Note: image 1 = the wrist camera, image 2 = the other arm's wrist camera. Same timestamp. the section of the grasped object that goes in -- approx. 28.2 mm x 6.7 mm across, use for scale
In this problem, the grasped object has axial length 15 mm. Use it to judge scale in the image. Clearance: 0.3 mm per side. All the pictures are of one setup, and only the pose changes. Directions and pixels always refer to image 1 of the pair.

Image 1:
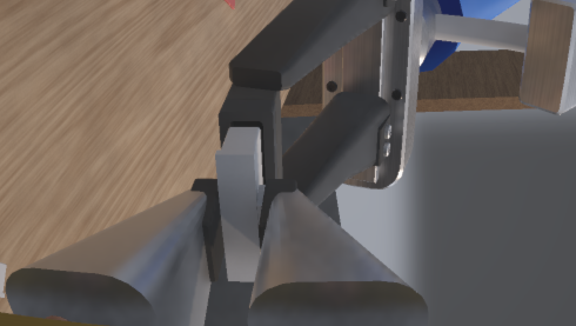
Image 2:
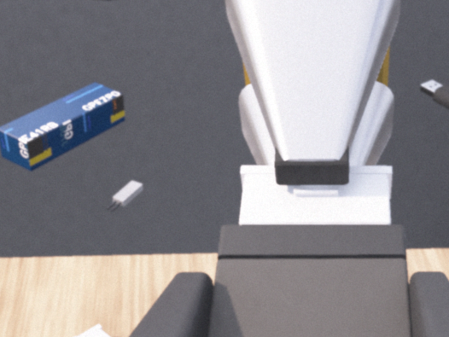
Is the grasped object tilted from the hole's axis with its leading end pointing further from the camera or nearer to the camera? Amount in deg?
0 degrees
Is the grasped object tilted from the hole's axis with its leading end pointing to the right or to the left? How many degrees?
0 degrees
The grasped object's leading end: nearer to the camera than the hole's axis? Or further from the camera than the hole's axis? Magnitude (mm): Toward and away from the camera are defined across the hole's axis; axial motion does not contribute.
0 mm
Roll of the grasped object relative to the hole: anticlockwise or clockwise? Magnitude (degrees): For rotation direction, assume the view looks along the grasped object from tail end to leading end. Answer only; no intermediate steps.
0 degrees

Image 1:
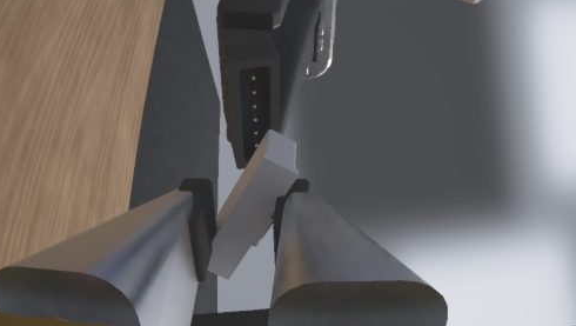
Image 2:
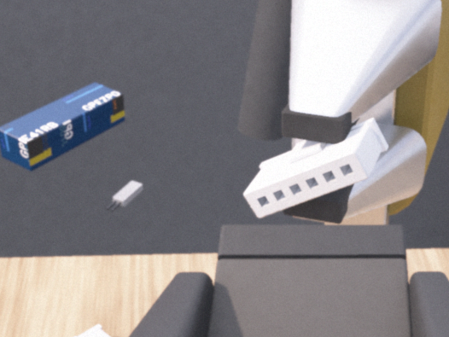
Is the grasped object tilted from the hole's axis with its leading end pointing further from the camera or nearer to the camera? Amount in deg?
further, 18 degrees
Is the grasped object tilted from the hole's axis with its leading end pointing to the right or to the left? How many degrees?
right, 13 degrees
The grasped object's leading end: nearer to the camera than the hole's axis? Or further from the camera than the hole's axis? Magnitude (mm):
further, 2 mm
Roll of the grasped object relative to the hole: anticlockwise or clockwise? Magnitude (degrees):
clockwise, 31 degrees

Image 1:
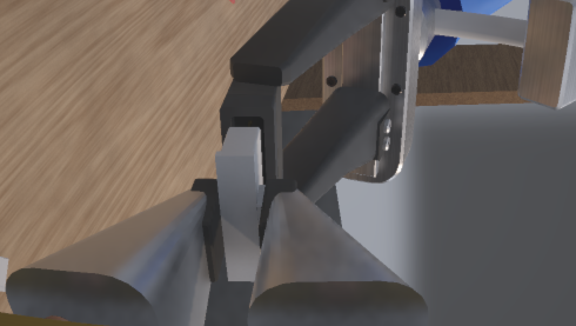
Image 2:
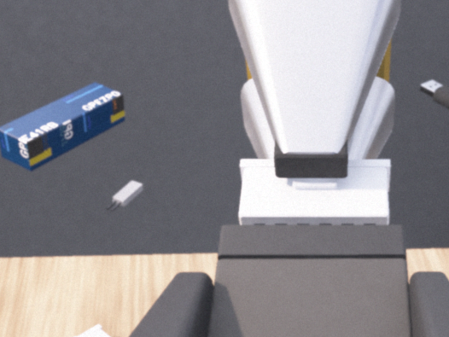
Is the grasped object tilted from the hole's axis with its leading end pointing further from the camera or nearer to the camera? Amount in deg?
0 degrees
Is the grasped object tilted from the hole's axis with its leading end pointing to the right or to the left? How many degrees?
0 degrees
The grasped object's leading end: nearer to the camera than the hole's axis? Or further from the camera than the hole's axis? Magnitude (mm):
0 mm
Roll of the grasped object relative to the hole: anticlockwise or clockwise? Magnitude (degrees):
0 degrees

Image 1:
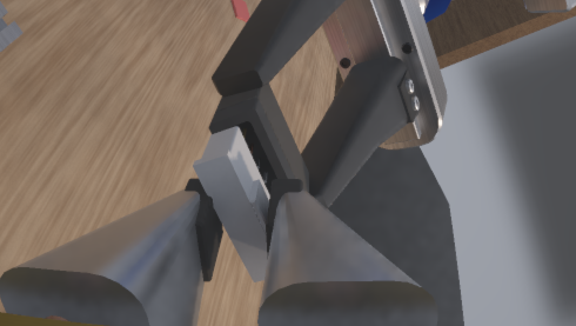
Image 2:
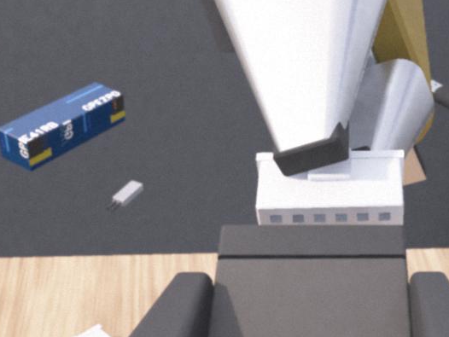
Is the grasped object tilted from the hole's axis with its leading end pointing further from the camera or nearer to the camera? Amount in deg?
0 degrees
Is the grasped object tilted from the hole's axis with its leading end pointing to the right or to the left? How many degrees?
0 degrees
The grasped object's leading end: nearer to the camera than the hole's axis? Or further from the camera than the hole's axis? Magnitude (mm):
nearer, 2 mm
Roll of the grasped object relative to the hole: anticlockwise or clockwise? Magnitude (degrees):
clockwise, 2 degrees

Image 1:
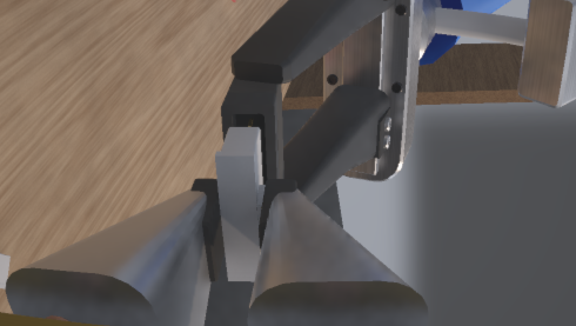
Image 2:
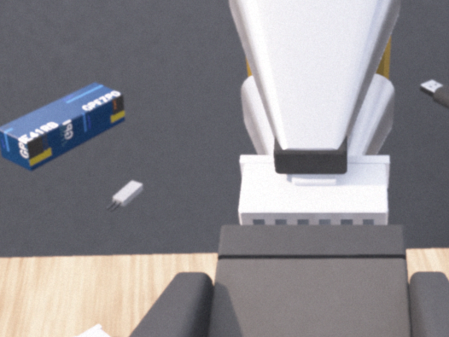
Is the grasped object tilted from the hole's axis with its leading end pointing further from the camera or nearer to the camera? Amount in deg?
0 degrees
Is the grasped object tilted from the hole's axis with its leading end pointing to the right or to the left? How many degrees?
0 degrees
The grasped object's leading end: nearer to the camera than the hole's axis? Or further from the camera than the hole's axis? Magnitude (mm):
0 mm
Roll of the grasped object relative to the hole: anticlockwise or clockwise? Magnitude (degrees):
0 degrees

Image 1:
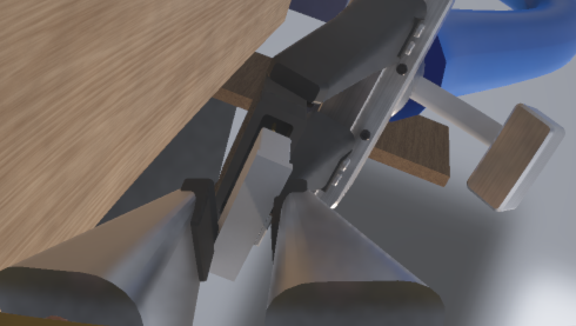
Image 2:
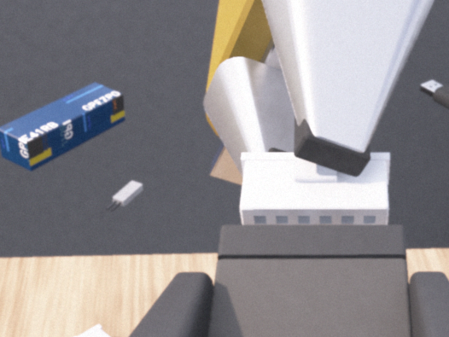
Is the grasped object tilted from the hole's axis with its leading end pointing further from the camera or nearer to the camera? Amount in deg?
0 degrees
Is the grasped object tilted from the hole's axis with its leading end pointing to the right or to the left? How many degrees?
0 degrees
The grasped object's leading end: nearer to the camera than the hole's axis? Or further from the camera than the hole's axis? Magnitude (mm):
0 mm
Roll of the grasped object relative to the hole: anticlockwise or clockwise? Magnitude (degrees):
0 degrees
